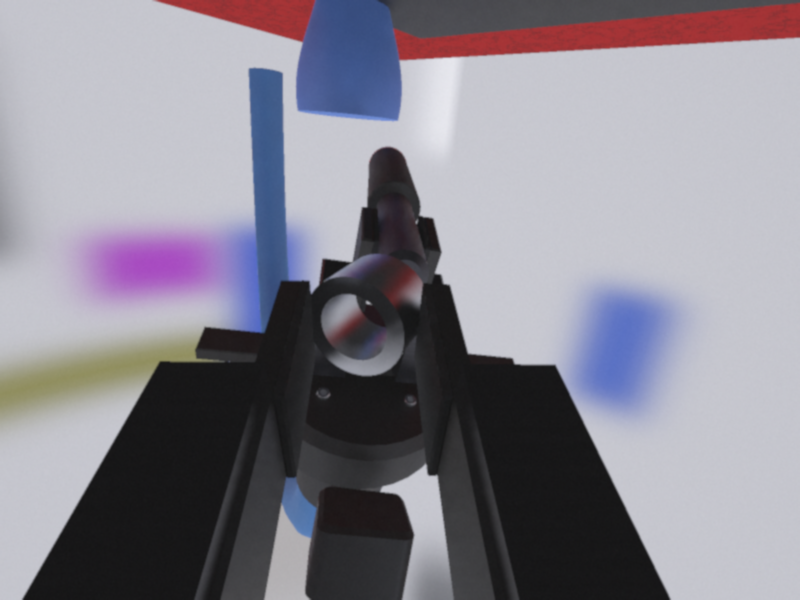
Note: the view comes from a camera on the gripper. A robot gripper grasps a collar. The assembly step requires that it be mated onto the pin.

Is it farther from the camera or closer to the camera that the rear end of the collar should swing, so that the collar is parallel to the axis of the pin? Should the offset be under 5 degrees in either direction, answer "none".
farther
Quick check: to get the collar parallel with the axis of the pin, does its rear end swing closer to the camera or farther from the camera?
farther
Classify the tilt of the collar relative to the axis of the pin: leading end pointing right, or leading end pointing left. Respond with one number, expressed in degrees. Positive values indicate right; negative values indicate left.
25
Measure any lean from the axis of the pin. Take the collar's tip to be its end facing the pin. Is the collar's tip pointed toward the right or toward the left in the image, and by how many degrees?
Toward the right, 25°
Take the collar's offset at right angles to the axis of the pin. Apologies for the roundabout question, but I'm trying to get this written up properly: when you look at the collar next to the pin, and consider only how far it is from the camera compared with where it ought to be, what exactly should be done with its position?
Move it farther from the camera
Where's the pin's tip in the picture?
(403, 277)
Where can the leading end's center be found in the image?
(383, 299)
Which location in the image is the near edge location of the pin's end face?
(402, 259)
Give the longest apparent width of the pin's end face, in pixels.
37
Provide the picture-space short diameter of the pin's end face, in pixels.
33
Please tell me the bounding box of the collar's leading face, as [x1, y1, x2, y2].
[342, 253, 429, 341]
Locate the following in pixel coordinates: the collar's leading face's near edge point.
(381, 253)
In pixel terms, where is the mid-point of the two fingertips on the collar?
(366, 320)
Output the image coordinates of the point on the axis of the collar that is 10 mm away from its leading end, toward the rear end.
(364, 317)
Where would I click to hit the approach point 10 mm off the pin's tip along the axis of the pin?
(406, 294)
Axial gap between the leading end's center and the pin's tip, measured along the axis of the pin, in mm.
14.8 mm
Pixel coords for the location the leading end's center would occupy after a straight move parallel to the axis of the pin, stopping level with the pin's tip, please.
(382, 272)
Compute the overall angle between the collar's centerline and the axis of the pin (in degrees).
25
